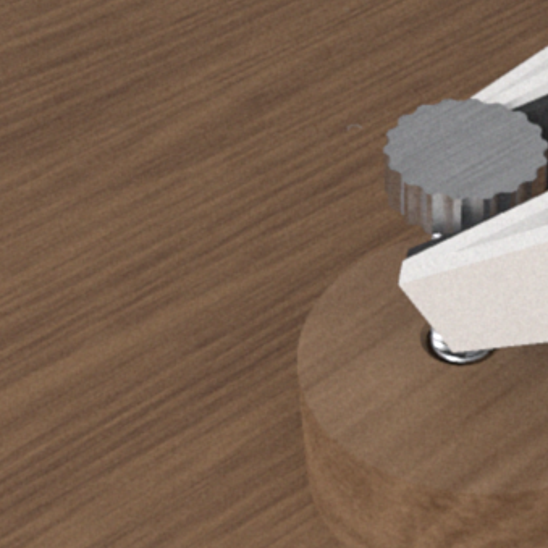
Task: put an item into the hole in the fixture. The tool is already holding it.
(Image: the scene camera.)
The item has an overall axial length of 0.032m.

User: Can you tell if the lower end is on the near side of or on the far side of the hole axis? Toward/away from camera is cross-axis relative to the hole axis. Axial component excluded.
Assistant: Near side
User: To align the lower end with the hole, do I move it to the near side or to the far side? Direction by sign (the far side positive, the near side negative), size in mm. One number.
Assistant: 1
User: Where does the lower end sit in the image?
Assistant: (461, 342)
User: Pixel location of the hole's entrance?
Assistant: (461, 336)
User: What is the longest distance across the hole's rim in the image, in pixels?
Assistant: 72 px
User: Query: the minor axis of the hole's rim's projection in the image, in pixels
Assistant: 50 px
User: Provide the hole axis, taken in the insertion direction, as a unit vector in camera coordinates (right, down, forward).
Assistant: [0.02, 0.78, 0.63]
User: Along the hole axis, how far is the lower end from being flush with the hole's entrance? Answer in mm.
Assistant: 0 mm
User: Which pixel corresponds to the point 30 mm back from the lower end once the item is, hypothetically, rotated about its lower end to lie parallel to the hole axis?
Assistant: (459, 156)
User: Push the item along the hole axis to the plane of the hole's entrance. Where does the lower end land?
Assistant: (461, 344)
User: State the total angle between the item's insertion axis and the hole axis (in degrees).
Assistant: 2 degrees
